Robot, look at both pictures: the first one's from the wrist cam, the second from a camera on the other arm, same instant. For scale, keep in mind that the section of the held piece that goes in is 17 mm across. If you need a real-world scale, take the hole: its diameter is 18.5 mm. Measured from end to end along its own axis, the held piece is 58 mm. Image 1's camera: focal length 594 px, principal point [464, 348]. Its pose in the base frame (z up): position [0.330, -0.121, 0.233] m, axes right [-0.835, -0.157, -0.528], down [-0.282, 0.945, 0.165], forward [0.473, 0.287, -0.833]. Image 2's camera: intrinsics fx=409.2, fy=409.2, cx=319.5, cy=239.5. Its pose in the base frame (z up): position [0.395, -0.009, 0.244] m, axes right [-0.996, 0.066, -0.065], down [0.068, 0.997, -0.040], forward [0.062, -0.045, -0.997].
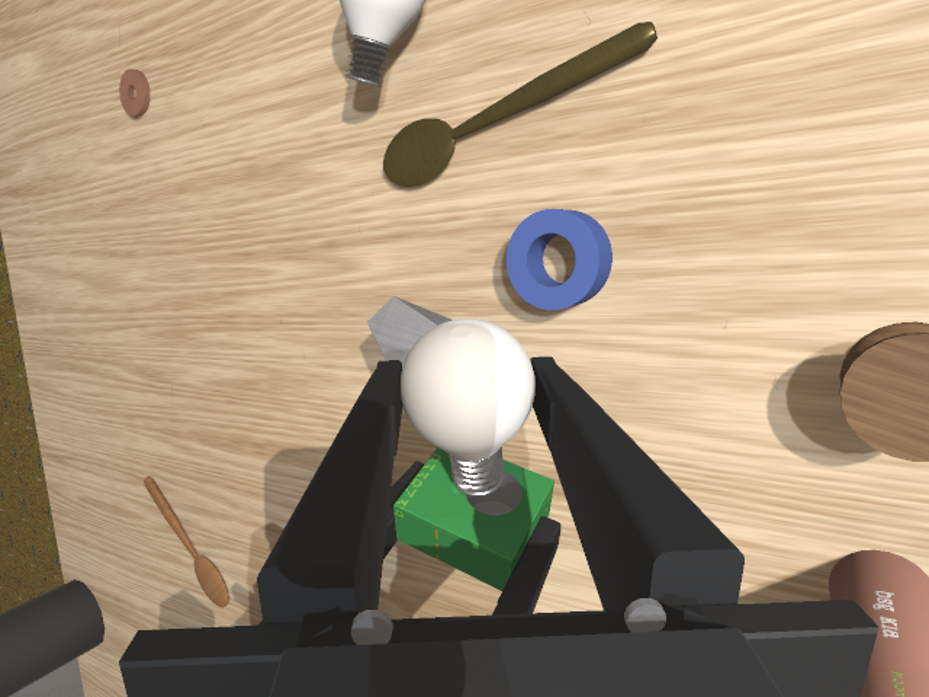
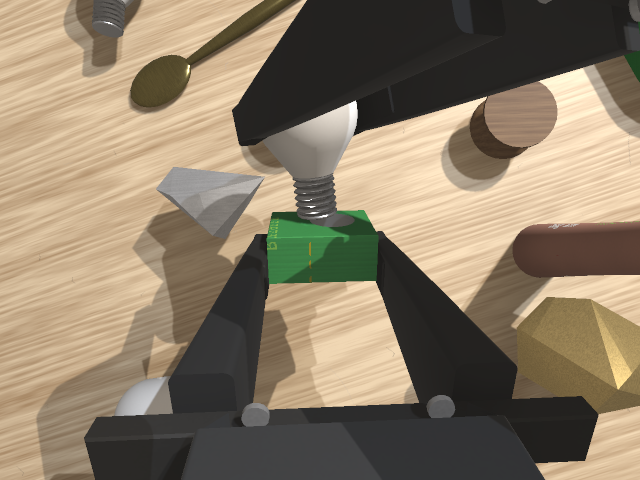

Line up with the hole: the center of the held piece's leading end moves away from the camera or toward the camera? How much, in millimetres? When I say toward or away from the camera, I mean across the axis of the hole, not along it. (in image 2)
1 mm toward
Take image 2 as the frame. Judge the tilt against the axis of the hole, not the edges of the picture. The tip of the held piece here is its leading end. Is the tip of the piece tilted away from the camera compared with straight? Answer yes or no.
yes
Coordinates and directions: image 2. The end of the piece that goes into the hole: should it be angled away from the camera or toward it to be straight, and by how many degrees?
Toward the camera, 2.4°
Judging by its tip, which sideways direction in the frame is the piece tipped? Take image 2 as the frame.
Right
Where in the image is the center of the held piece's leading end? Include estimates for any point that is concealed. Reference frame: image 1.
[478, 476]
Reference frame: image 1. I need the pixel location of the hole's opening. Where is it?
[493, 491]
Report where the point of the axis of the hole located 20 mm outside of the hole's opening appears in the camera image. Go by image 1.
[496, 448]
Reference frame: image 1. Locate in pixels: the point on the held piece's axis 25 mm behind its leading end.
[471, 421]
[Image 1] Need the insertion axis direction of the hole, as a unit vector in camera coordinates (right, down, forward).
[-0.01, 0.78, 0.62]
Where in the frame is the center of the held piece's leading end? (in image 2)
[317, 213]
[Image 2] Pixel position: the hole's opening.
[332, 219]
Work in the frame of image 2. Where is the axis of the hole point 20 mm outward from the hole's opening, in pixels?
[332, 171]
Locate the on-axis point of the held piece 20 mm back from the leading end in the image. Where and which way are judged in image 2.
[311, 165]
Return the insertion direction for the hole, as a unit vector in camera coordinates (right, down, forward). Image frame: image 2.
[0.01, 0.94, 0.34]
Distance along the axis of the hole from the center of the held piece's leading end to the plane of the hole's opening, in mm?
3 mm
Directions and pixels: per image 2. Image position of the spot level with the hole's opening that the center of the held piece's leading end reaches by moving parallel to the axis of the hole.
[317, 219]
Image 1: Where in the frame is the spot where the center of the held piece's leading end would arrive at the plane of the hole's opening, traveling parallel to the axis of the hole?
[478, 481]
